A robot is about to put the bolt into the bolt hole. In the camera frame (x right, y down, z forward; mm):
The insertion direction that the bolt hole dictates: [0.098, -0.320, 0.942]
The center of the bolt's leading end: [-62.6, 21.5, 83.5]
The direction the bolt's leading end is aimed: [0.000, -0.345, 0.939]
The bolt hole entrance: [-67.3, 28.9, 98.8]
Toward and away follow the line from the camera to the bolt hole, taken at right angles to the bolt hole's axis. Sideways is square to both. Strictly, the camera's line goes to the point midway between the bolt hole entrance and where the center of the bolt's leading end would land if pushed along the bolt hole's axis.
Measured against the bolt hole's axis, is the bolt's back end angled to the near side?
Yes

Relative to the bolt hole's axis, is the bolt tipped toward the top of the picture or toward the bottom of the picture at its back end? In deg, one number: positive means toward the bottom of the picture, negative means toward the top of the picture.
4

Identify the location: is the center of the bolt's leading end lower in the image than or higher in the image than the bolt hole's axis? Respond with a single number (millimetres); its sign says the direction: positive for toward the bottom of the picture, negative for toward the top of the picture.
-6.2

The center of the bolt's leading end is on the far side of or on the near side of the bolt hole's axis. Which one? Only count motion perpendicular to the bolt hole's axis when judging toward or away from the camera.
Near side
